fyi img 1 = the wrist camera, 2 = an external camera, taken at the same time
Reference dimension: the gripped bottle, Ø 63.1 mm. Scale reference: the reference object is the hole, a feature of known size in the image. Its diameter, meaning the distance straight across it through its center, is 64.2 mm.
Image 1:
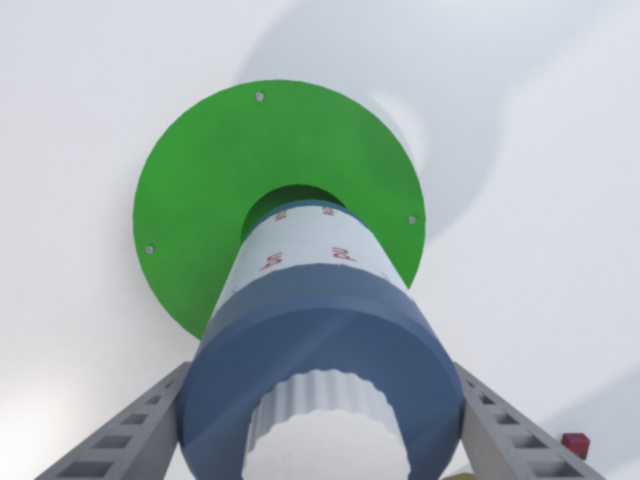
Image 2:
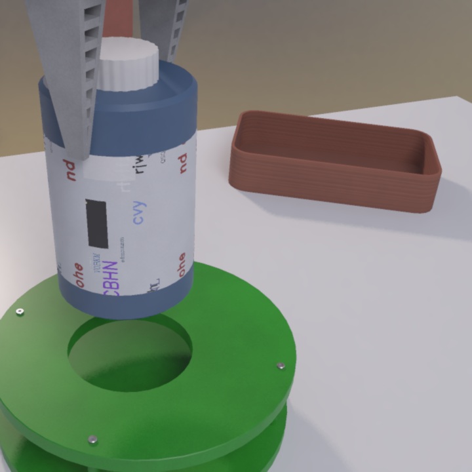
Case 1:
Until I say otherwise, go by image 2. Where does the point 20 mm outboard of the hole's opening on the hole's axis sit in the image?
(131, 317)
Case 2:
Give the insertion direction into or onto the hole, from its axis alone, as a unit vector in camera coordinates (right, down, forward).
[-0.08, 0.84, 0.53]
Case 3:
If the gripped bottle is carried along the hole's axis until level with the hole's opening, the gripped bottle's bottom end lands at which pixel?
(126, 353)
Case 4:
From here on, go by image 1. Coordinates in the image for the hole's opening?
(299, 242)
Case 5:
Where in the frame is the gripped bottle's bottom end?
(310, 268)
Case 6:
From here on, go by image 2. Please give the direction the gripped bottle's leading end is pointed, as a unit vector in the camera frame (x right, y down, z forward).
[-0.05, 0.85, 0.52]
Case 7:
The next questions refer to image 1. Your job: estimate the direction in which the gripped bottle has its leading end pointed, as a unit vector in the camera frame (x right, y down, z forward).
[-0.05, -0.29, 0.96]
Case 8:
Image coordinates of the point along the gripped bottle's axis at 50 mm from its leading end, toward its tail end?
(314, 322)
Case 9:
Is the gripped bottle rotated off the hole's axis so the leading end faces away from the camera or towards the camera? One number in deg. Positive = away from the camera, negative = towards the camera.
-2.0
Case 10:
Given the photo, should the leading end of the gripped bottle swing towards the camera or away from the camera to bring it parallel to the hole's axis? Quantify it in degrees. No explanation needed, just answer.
away, 2.0 degrees
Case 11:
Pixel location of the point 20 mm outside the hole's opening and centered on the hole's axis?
(299, 253)
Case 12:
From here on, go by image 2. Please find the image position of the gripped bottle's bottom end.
(126, 281)
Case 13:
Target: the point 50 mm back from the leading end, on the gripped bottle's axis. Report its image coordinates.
(123, 188)
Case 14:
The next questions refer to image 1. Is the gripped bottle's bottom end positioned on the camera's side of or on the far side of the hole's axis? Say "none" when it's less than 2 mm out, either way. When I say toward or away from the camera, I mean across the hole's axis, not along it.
none
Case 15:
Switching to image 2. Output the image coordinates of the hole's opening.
(130, 347)
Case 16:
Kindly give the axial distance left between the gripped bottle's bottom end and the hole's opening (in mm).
45 mm
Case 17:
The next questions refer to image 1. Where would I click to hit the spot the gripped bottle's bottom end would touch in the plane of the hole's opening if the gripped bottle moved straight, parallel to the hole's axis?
(308, 242)
